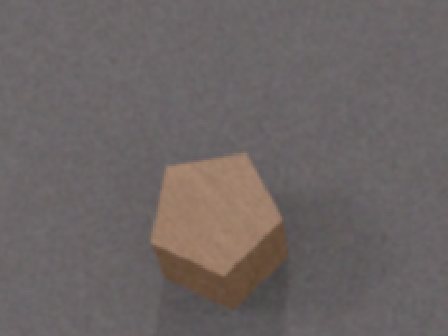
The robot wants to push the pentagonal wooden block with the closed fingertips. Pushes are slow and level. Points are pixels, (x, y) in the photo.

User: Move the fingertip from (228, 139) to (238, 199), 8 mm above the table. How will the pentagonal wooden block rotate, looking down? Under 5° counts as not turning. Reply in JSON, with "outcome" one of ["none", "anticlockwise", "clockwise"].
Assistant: {"outcome": "clockwise"}
